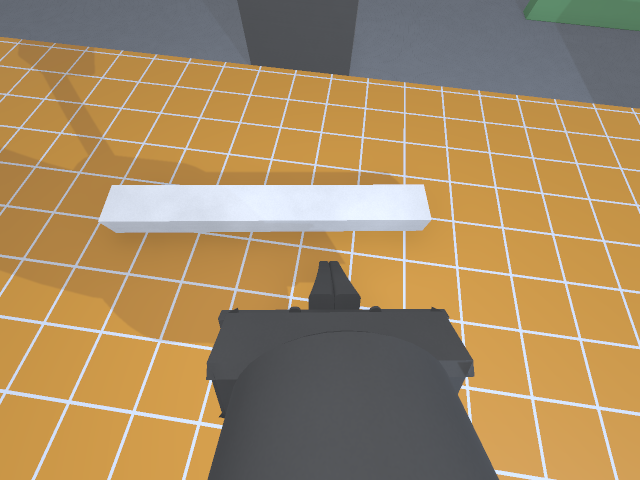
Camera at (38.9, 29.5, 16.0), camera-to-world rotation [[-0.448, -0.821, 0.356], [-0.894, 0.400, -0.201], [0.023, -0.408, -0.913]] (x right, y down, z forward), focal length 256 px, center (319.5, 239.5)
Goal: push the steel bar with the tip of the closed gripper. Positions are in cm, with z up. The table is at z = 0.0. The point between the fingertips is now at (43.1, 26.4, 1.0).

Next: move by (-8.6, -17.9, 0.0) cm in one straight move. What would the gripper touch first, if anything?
Nothing

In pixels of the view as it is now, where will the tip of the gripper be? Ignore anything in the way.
(639, 262)

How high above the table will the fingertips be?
1.0 cm

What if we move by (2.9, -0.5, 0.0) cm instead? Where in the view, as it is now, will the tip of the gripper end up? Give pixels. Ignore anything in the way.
(315, 223)
